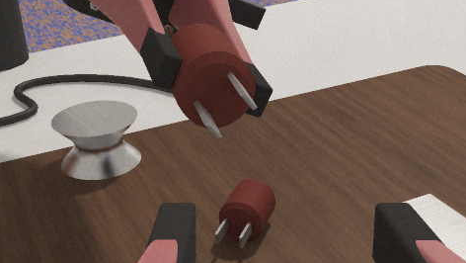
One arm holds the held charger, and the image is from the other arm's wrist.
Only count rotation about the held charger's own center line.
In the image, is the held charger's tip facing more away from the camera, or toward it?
Toward

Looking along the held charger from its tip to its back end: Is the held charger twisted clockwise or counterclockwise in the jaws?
Clockwise

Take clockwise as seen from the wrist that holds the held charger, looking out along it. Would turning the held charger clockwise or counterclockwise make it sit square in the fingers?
Clockwise
